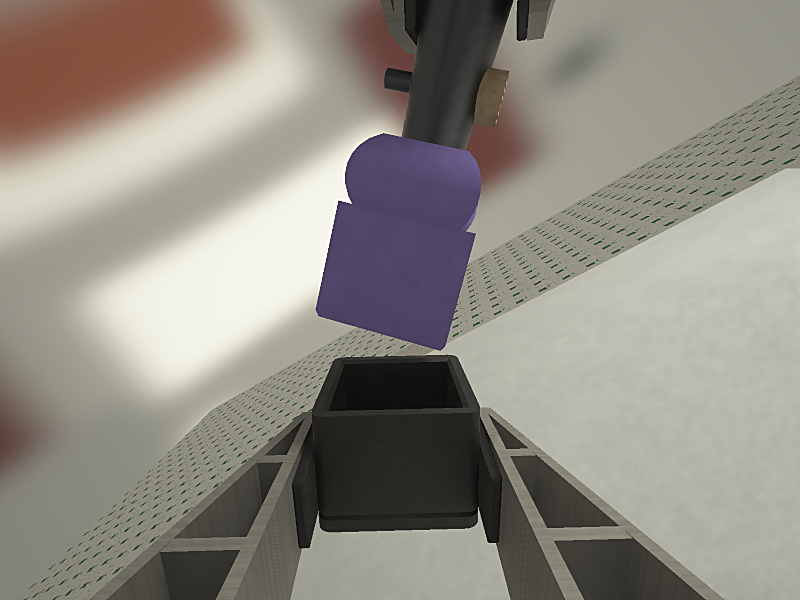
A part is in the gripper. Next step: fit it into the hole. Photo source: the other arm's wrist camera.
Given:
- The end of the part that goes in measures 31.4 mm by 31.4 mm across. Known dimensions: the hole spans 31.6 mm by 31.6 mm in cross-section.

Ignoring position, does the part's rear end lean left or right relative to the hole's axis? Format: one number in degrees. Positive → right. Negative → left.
15
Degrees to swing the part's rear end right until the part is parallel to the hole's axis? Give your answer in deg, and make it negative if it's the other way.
-15
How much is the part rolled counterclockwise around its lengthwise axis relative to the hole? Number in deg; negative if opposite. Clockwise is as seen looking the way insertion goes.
-11
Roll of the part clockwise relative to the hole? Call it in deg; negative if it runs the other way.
11
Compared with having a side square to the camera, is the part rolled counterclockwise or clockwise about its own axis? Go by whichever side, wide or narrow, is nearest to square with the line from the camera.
clockwise
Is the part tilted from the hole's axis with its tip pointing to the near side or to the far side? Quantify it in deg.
1° to the near side
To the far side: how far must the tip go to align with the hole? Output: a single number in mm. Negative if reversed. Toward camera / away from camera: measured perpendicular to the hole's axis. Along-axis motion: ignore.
-3.1
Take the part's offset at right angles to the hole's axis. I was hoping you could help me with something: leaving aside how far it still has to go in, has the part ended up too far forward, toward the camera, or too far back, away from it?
back
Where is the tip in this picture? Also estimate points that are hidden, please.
(390, 321)
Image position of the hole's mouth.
(395, 380)
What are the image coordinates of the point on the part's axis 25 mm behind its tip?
(412, 229)
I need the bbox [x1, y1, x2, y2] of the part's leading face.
[318, 299, 447, 350]
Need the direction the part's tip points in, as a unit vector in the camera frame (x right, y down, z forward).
[-0.24, 0.96, 0.17]
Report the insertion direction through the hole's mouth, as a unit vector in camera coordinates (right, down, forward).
[0.02, 0.98, 0.20]
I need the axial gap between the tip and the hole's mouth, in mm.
15.6
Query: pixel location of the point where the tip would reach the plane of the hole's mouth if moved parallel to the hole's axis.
(392, 375)
